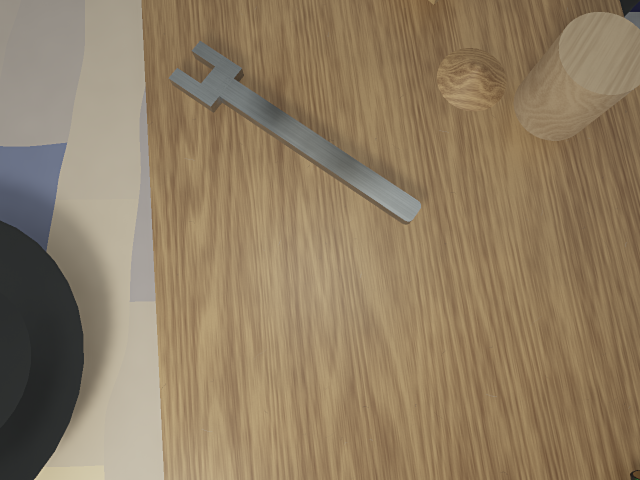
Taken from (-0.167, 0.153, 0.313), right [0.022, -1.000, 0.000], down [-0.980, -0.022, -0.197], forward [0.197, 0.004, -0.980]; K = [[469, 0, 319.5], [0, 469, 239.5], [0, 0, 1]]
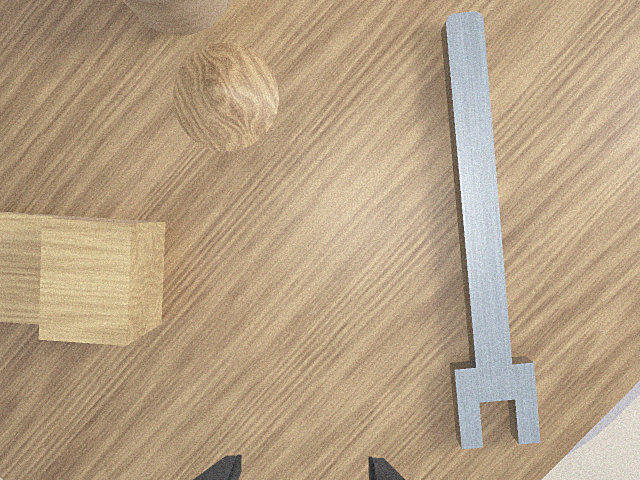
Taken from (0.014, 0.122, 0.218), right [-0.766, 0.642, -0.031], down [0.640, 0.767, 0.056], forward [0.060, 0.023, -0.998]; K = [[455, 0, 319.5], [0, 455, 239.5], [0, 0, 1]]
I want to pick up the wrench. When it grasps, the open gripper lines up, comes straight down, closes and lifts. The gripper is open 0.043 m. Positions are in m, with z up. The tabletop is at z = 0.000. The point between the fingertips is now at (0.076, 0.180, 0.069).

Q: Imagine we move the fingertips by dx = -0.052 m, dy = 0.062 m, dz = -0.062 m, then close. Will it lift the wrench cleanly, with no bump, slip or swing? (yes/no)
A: no
